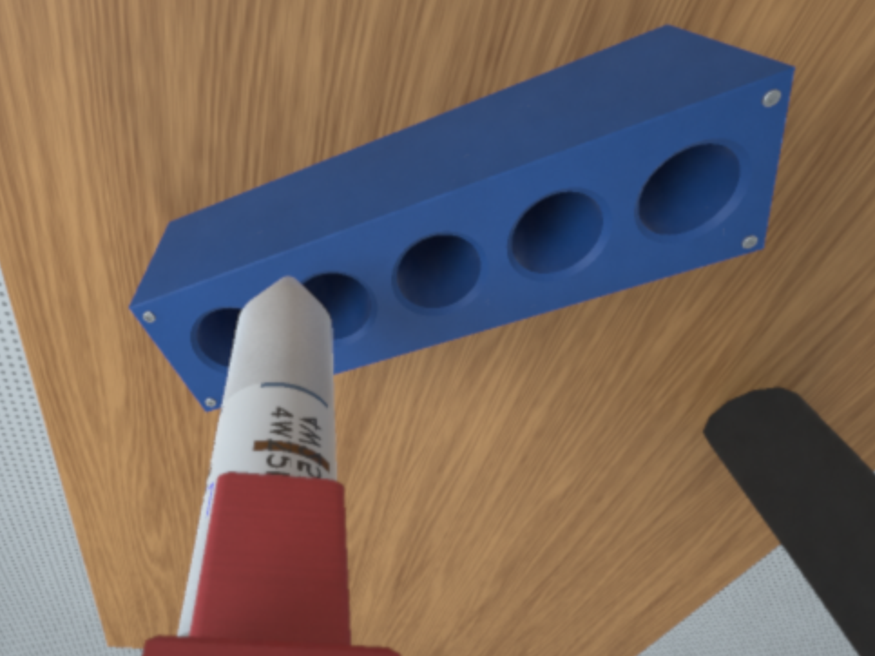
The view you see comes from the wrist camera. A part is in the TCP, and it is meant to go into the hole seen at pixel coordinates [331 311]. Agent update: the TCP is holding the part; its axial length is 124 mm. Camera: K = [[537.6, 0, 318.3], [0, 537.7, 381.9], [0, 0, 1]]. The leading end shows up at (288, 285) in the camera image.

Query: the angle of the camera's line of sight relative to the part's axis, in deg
31°
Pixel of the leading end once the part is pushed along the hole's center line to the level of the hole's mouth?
(289, 270)
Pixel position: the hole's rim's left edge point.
(291, 310)
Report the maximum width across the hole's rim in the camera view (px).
80 px
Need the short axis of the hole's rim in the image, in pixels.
67 px
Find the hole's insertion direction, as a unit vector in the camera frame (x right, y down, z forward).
[0.00, -0.66, 0.75]
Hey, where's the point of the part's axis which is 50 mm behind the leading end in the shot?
(280, 391)
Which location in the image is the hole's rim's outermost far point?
(330, 342)
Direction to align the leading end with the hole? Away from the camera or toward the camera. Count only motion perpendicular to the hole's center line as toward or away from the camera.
away
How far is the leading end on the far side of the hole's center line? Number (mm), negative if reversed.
-15.8
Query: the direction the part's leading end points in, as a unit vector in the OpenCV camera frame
[0.00, -0.66, 0.75]
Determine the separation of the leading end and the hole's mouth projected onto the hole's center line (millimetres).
9.6 mm
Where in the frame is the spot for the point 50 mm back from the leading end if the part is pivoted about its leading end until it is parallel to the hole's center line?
(280, 391)
